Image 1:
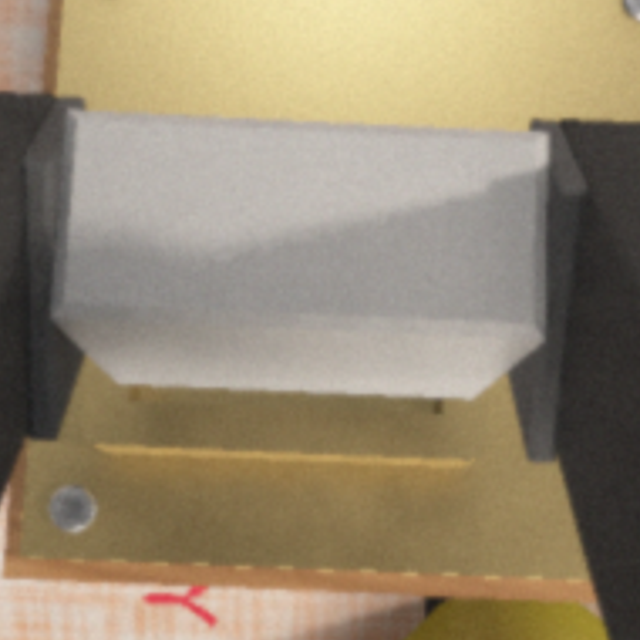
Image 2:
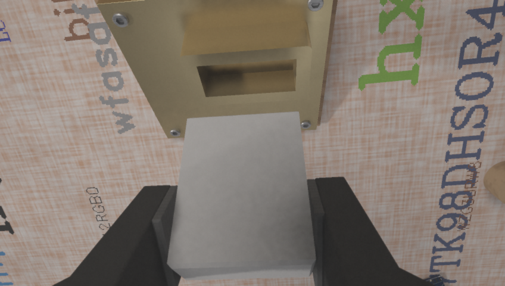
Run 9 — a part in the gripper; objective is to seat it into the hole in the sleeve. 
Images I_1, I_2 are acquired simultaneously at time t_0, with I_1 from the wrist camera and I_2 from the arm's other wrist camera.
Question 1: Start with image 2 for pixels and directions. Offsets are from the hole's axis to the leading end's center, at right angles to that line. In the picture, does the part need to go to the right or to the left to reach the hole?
It needs to go to the right.

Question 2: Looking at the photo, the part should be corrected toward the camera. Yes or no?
No

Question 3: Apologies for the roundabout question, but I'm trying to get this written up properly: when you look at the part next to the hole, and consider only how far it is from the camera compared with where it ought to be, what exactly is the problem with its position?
It's too close to the camera

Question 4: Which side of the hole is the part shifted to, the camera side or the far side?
The camera side, 0.7 mm.
